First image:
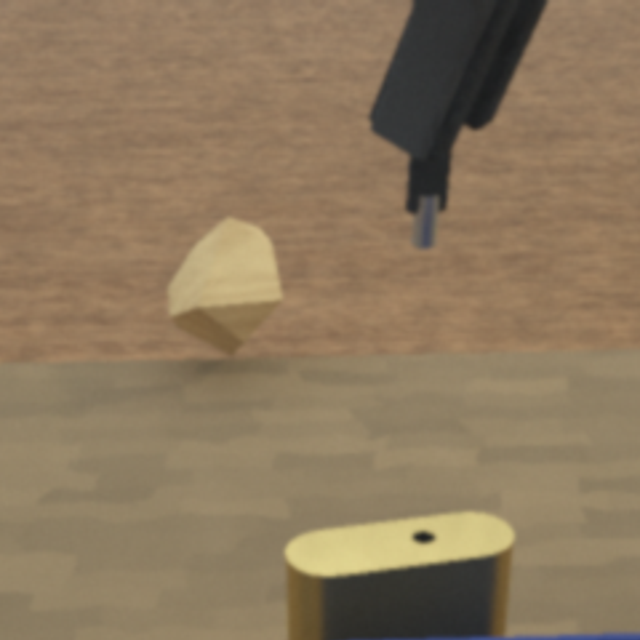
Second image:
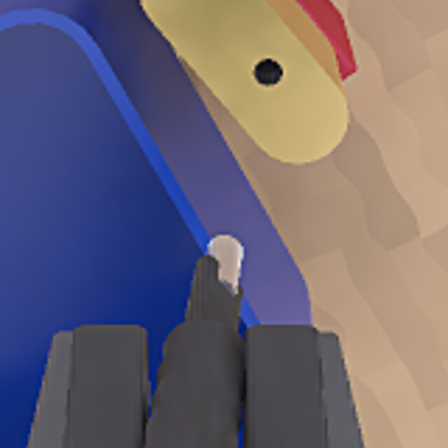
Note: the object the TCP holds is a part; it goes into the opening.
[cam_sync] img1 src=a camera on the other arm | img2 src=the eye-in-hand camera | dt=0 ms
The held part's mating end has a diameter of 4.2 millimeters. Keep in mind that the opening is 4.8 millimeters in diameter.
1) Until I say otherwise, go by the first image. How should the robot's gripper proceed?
Tilt the part's tail end 2.3° left and 6.7° away from the camera, pivoting on its leading end. Move the part 2.2 mm right and 6.5 mm away from the camera. Then guide it straight in.
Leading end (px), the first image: (423, 243)
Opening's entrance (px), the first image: (423, 537)
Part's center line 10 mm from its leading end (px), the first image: (428, 186)
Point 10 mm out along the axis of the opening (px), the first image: (425, 491)
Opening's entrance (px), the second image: (268, 72)
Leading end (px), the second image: (225, 249)
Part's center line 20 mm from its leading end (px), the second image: (206, 354)
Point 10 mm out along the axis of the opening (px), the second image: (270, 94)
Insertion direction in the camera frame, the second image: [0.03, -0.25, 0.97]
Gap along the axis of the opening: 60.2 mm
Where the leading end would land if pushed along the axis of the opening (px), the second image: (226, 74)
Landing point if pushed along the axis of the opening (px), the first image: (411, 554)
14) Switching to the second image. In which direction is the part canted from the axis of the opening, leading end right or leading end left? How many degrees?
5.5° right
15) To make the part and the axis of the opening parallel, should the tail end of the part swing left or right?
Right
